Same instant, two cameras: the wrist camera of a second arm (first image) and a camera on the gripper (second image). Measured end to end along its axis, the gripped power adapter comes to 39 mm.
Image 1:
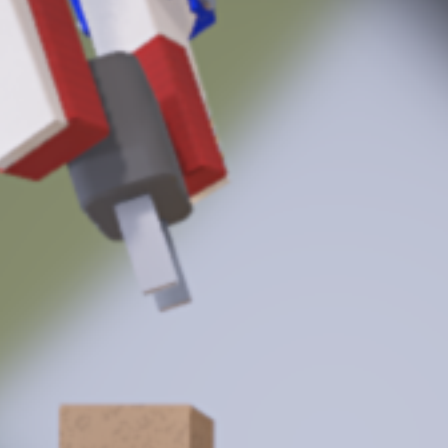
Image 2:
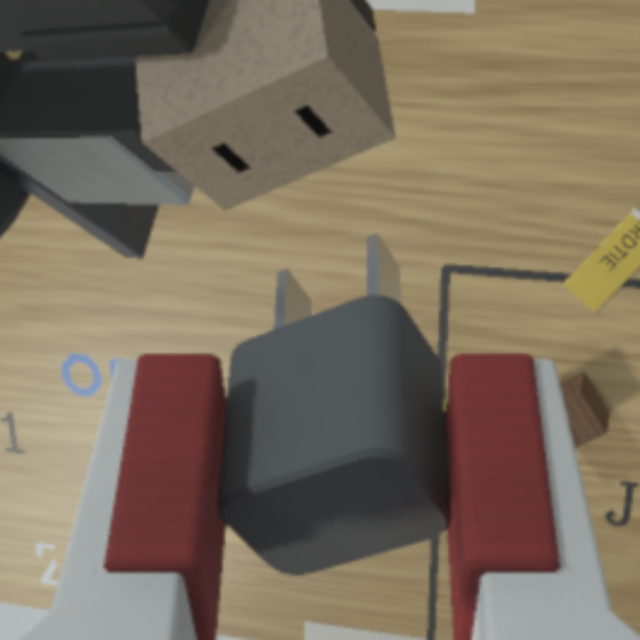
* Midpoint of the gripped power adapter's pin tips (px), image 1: [169, 298]
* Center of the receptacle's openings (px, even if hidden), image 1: [144, 413]
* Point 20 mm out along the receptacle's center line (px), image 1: [146, 294]
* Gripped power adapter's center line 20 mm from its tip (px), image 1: [134, 192]
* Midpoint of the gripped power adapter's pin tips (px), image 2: [338, 267]
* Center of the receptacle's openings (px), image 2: [271, 140]
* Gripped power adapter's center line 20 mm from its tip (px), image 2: [336, 384]
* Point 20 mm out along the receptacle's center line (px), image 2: [288, 269]
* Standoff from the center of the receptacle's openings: 20.6 mm
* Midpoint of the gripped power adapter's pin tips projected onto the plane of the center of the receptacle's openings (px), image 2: [318, 134]
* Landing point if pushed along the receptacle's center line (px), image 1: [167, 416]
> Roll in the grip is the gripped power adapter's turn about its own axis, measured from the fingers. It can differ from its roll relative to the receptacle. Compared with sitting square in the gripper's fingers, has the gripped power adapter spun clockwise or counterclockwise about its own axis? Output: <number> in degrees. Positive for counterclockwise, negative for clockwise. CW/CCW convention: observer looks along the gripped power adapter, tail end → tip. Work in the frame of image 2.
27
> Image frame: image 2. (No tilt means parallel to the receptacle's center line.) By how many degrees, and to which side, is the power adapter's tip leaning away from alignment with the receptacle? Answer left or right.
7 degrees, right
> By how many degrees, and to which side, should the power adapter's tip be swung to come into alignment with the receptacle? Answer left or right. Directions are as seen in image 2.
7 degrees, left
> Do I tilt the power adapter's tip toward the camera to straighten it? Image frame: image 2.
Yes.
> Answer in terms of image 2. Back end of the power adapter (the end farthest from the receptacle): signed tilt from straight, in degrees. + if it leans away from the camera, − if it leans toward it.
-17°
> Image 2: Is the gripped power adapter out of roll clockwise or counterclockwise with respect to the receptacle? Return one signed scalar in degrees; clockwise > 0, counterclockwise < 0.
1
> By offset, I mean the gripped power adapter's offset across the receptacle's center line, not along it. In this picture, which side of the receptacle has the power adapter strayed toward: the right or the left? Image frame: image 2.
It has strayed toward the right.
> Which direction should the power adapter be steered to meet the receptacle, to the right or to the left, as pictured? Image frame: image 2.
It should be steered to the left.
